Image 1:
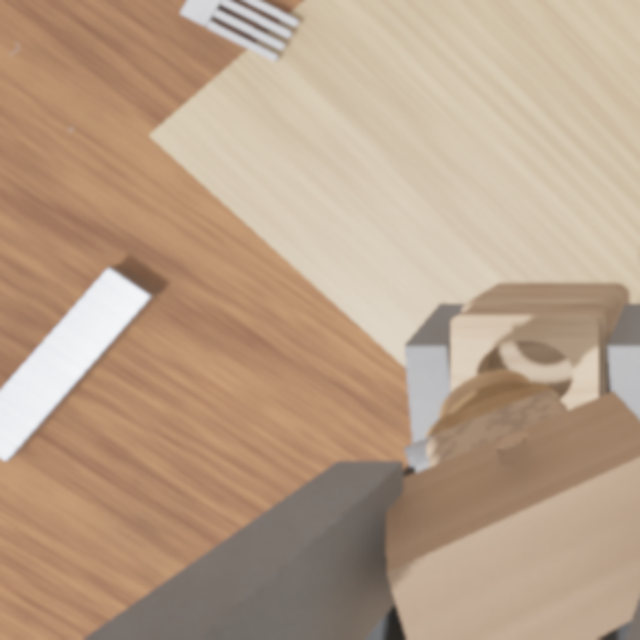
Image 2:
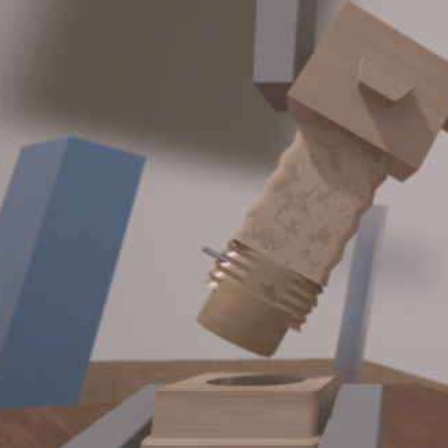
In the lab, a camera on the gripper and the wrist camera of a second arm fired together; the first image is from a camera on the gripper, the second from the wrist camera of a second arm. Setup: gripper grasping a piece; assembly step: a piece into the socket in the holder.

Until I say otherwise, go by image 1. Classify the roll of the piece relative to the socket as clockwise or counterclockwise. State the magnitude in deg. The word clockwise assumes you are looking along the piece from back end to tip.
15° counterclockwise

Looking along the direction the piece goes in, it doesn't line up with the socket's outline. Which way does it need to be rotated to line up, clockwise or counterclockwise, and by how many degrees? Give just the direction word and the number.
clockwise 15

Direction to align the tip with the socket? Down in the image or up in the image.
up

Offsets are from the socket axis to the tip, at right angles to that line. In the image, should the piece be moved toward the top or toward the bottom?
Top

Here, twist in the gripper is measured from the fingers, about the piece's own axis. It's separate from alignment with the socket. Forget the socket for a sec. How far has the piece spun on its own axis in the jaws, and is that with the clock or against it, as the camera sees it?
15 degrees against the clock

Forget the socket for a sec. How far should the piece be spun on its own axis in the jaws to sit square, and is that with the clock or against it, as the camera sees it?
15 degrees with the clock

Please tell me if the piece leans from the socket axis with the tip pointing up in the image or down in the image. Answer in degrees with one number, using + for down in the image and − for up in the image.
+2

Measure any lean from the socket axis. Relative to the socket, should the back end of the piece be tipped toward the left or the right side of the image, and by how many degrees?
Toward the left side, 27 degrees

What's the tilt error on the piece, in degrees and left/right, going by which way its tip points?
27° left
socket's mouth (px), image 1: (524, 375)
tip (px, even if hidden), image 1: (486, 402)
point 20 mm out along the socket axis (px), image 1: (490, 409)
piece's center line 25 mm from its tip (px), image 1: (501, 440)
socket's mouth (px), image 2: (256, 380)
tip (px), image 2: (234, 338)
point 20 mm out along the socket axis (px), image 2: (263, 288)
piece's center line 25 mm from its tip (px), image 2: (292, 239)
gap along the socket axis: 0.91 cm
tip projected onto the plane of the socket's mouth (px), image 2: (230, 382)
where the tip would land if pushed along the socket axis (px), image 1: (502, 387)
